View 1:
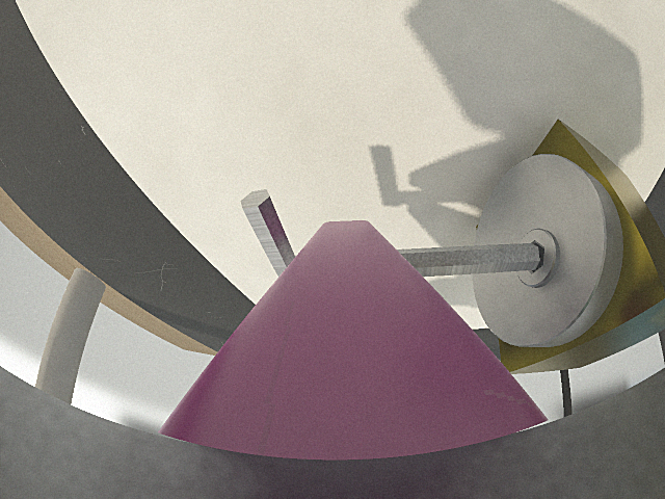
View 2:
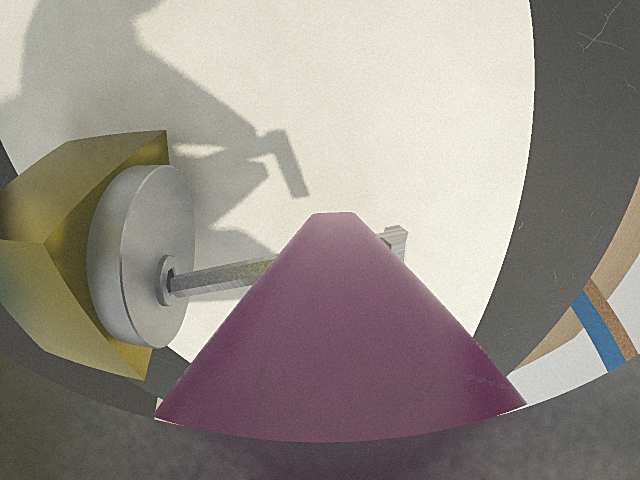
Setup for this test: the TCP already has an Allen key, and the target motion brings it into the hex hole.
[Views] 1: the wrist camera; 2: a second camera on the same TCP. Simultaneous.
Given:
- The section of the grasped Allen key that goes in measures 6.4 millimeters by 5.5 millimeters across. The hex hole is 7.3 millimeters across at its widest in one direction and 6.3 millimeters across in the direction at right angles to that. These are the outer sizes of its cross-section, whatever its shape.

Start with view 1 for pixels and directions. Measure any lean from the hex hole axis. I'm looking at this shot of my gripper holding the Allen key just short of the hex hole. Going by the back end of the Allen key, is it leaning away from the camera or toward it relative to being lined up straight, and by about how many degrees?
Away from the camera, 15°
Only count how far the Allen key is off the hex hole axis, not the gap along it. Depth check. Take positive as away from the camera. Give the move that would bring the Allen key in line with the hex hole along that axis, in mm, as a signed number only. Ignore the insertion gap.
+2
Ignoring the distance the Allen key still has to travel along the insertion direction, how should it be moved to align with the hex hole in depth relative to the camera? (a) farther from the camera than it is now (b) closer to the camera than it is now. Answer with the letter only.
a
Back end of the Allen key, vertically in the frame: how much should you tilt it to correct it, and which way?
15°, up
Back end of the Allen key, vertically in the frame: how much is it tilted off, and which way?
15°, down
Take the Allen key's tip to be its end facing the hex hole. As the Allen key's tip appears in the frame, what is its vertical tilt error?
Tip tilted up
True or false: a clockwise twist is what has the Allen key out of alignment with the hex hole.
False
